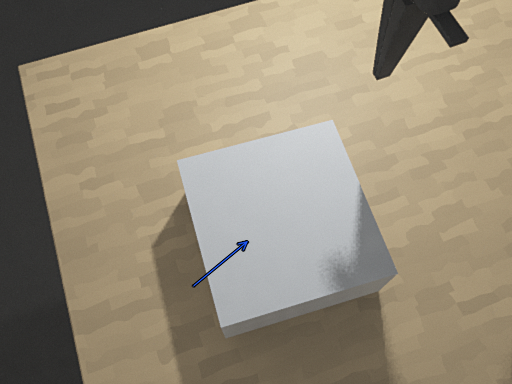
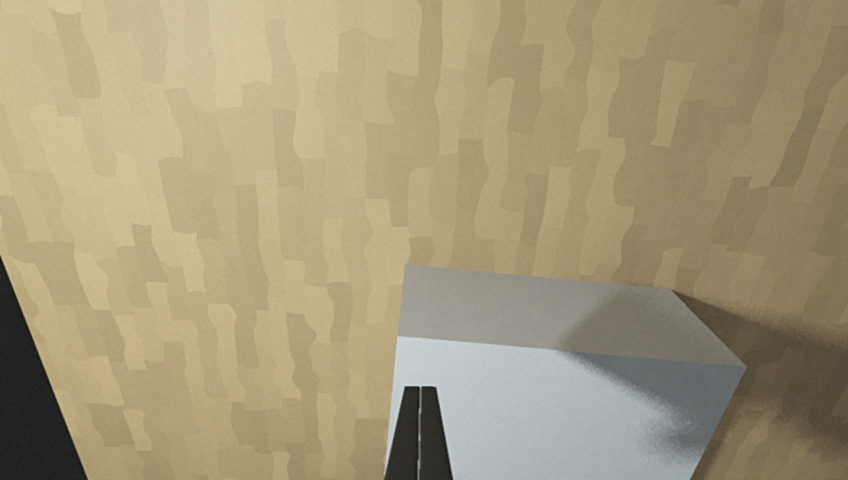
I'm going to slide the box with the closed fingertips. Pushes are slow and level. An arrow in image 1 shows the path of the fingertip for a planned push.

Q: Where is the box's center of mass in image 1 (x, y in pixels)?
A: [280, 227]
